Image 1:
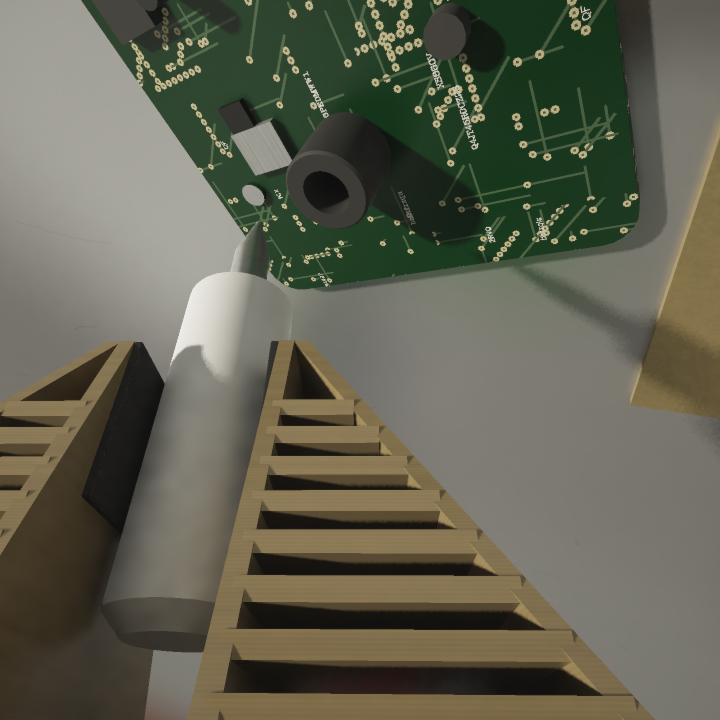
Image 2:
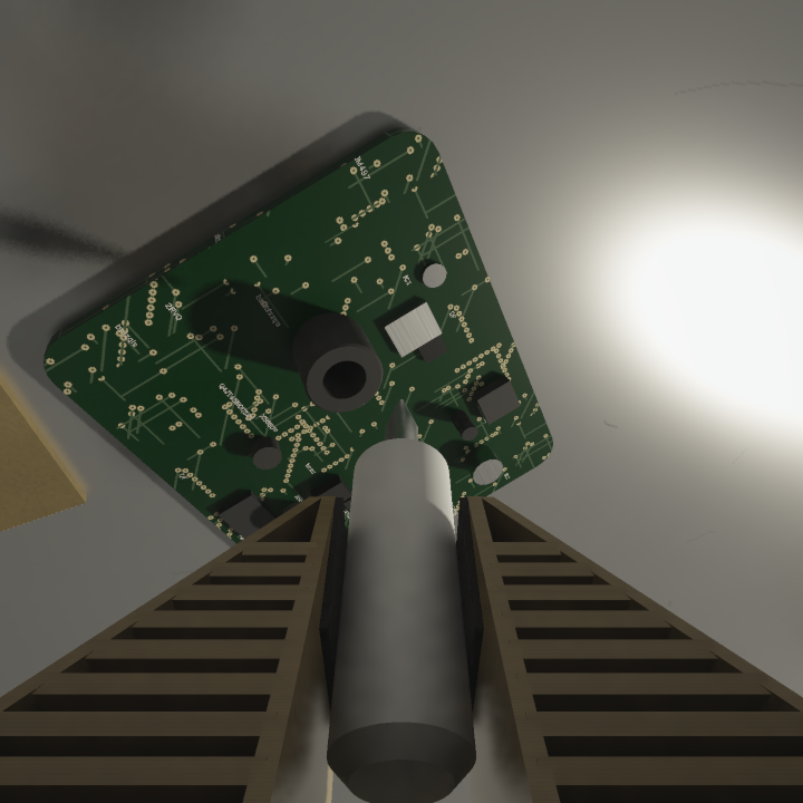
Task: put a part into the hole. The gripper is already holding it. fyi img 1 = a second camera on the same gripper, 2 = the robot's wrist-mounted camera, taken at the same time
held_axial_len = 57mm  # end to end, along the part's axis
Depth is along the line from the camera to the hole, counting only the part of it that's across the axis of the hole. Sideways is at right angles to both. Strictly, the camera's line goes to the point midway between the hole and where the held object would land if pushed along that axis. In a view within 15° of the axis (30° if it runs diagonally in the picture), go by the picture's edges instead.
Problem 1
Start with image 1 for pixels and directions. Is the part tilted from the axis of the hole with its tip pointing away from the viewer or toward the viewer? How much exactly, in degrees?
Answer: away, 10°
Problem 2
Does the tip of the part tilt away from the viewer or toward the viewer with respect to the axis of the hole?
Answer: away
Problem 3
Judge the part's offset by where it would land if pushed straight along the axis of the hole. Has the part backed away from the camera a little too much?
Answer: Yes
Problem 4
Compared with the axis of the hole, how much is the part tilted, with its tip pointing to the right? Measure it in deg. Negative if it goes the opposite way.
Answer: -15
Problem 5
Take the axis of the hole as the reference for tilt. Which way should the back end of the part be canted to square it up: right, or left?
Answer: It should be canted left.
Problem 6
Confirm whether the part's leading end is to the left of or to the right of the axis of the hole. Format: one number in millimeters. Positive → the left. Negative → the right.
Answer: 6
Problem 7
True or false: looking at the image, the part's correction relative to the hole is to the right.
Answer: True
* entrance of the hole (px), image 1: (325, 193)
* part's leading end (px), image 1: (259, 223)
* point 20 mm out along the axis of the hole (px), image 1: (273, 277)
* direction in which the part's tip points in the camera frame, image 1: [0.01, -0.79, 0.62]
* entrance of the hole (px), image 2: (344, 380)
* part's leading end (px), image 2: (401, 401)
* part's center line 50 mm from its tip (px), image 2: (401, 706)
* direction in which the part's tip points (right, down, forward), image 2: [0.00, -0.58, 0.82]
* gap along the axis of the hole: 9 mm
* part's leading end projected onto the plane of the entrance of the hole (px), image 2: (384, 371)
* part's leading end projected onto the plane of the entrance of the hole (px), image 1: (284, 187)
